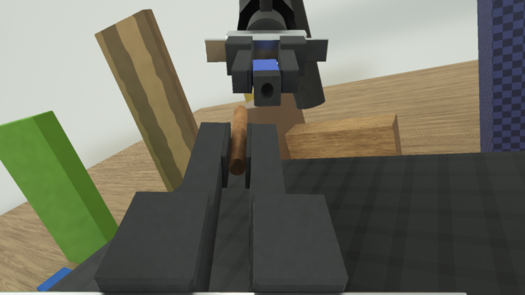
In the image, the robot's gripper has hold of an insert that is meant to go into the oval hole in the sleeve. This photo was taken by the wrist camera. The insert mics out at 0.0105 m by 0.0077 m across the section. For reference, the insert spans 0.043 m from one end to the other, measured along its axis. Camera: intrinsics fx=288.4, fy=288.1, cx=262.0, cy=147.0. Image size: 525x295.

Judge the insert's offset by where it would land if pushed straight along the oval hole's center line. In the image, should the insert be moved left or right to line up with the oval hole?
Right

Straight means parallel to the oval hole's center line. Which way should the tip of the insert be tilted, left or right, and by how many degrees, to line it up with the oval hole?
Left, 2 degrees

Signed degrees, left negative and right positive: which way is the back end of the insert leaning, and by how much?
-2°

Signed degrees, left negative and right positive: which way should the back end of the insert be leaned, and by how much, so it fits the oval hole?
+2°

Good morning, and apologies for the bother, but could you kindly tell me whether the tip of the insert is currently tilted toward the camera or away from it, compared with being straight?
Toward

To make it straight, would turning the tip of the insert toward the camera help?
No
